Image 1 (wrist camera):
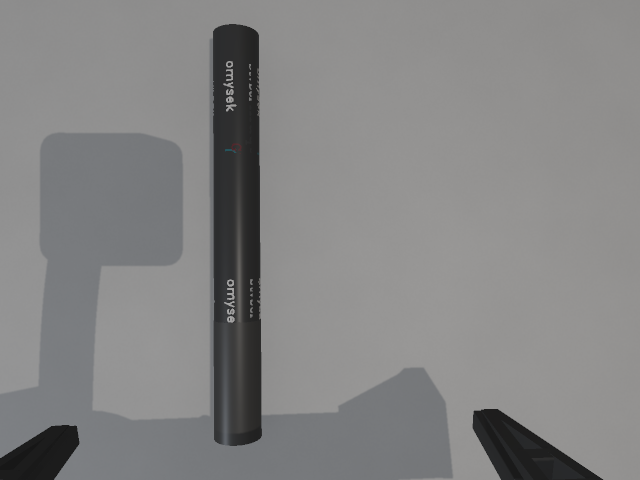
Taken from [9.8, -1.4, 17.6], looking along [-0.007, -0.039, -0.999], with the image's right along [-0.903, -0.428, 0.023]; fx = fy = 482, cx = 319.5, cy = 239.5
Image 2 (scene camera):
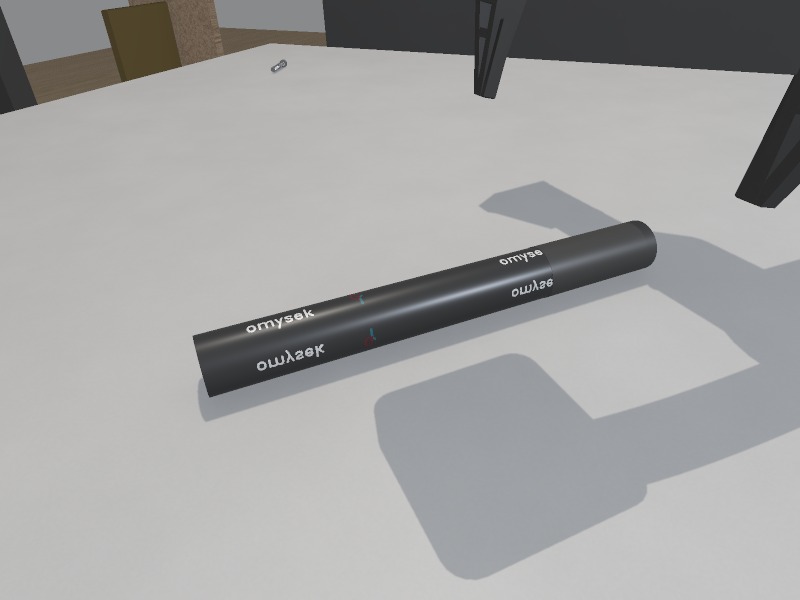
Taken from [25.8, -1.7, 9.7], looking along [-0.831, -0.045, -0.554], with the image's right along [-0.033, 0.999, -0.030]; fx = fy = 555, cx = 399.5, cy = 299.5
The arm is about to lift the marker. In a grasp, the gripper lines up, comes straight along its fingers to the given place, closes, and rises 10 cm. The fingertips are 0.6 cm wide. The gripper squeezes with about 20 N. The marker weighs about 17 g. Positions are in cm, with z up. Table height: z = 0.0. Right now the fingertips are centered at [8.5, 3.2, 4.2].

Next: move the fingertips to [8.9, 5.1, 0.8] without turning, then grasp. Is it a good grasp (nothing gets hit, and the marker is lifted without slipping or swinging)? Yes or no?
Yes

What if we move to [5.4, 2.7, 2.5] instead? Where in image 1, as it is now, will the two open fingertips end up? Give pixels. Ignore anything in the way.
[205, 441] and [550, 427]

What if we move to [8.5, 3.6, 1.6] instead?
[112, 414] and [440, 402]

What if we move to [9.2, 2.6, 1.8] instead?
[104, 379] and [437, 367]
